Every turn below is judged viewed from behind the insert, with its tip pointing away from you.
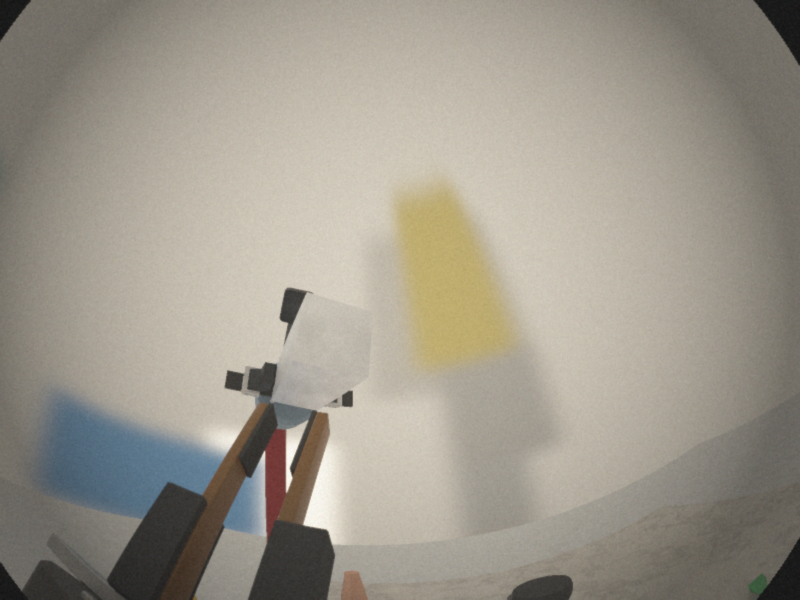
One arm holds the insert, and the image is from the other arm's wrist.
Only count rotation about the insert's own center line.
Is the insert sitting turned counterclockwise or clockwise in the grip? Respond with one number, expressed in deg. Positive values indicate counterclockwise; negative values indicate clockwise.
+4
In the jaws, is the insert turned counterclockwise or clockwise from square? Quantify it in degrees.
Counterclockwise, 4 degrees
